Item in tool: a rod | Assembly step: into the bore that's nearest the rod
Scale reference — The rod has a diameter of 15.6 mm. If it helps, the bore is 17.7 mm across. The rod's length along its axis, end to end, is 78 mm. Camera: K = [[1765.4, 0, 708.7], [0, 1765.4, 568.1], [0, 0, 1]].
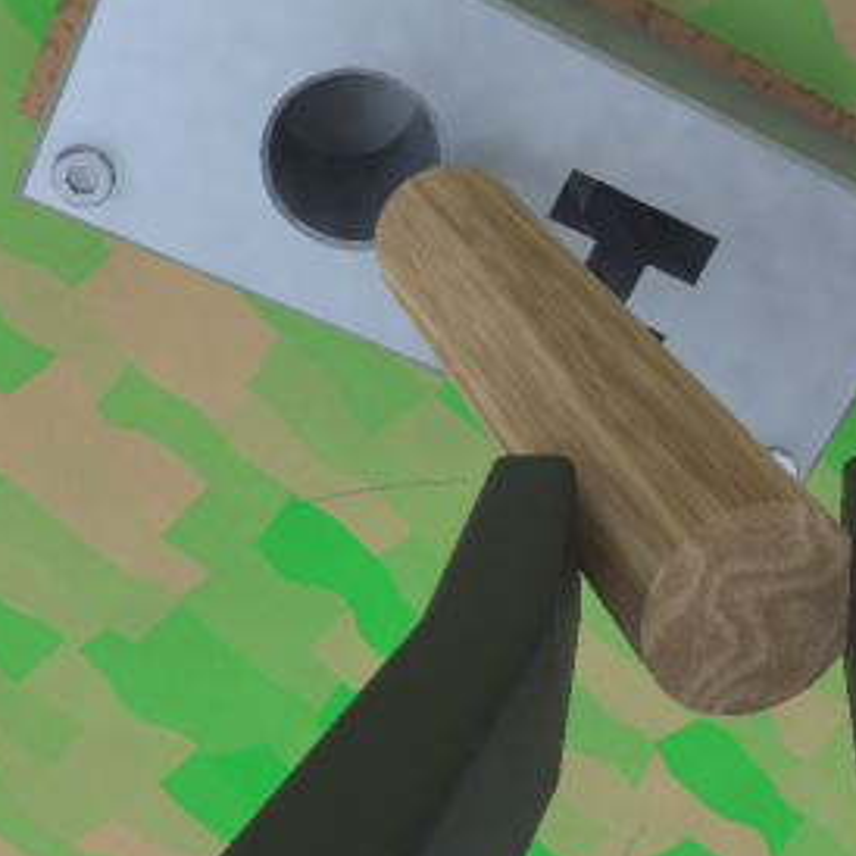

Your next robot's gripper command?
Swing the rod's rear end 9° to the left, pivoting on its tip. Shift the rod 0.77 cm to the left and 0.59 cm toward the viewer. Then guide it straight in.
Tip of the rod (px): (451, 241)
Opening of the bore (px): (356, 161)
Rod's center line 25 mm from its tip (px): (522, 328)
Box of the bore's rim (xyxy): [268, 76, 441, 243]
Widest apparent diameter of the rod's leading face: 156 px
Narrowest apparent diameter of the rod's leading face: 147 px
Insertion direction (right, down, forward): [-0.22, -0.48, 0.85]
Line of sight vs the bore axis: 17°
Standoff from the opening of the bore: 1.28 cm
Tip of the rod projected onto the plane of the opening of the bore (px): (440, 202)
